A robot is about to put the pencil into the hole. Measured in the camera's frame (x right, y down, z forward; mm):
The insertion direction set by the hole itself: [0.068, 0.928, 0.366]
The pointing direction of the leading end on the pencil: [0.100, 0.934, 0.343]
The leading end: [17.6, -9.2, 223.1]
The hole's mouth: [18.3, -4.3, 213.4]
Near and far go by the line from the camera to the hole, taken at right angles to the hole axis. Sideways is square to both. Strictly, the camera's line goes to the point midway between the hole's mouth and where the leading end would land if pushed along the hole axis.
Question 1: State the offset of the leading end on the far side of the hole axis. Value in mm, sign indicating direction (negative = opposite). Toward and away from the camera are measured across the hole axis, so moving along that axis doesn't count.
11
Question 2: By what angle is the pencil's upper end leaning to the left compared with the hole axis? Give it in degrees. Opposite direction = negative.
1.9
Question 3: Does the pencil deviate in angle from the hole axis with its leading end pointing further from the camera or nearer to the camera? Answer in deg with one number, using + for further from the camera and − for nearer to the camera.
-1.3
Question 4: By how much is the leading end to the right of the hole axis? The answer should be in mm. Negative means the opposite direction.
-1
